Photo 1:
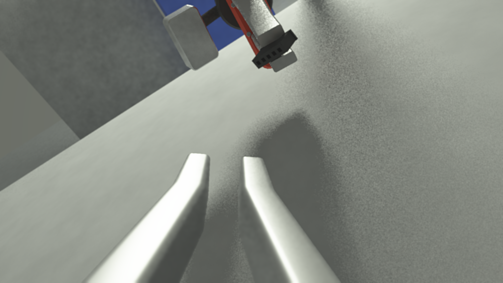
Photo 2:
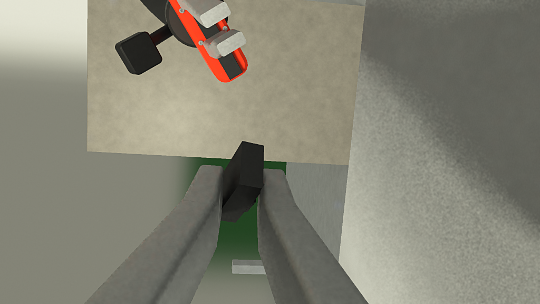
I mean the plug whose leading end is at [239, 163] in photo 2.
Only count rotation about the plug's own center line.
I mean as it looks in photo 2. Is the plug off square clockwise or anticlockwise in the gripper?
Clockwise

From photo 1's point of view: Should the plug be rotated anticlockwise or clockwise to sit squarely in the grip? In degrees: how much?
Clockwise, 16°
